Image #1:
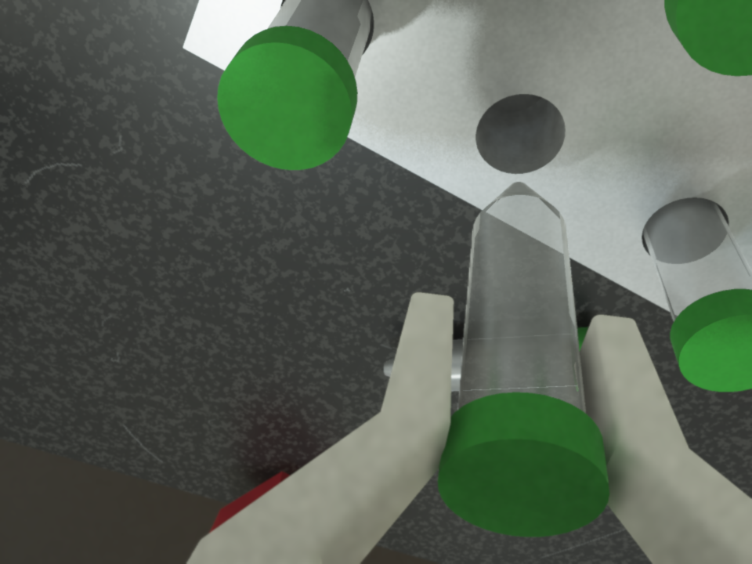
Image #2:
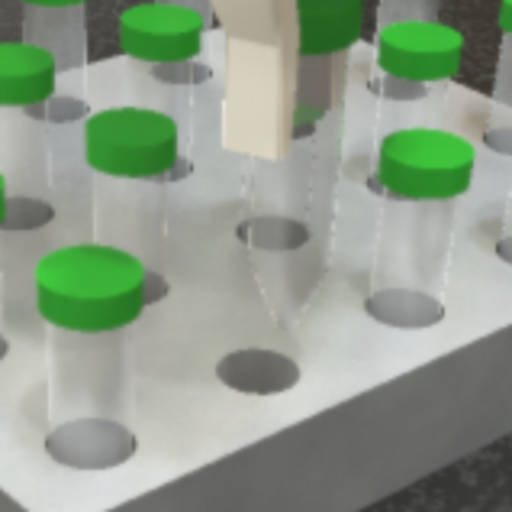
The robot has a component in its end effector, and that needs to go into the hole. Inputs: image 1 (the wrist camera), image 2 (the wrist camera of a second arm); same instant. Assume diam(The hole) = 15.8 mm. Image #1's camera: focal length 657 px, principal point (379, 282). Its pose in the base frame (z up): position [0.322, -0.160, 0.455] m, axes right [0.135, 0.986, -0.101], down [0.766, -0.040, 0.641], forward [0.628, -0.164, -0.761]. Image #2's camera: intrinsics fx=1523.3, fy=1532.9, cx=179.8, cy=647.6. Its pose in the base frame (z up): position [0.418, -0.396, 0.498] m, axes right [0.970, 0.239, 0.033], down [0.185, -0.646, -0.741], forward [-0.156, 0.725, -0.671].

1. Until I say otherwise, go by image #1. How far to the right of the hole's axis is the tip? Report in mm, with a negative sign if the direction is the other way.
-1.4
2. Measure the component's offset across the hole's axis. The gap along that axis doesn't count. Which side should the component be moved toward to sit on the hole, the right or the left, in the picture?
right
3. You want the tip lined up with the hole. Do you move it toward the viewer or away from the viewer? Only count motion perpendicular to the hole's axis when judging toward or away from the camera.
Toward
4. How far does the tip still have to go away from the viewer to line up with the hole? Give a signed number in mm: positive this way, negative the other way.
-4.4
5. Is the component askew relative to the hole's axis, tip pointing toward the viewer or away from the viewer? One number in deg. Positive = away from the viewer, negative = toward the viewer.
1
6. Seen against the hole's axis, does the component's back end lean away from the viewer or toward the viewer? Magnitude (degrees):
Toward, 1°
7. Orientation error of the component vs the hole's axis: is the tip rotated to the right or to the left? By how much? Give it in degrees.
Right, 3°
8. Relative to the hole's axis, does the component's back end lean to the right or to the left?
Left
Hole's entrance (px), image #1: (520, 135)
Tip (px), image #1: (518, 190)
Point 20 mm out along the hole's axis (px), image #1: (527, 195)
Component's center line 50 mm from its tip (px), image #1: (520, 422)
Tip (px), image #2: (286, 324)
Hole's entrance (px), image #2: (258, 371)
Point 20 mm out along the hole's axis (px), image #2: (265, 273)
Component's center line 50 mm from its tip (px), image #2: (303, 50)
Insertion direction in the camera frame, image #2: [-0.03, 0.74, 0.67]
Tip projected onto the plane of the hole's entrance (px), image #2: (281, 377)
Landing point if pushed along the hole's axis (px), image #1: (514, 158)
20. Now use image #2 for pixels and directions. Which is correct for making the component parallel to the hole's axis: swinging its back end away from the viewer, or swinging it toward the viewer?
Away
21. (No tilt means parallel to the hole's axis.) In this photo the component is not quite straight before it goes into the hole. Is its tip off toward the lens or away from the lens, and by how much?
Away from the lens, 3°
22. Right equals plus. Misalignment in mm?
4.3 mm
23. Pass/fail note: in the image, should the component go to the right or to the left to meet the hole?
To the left
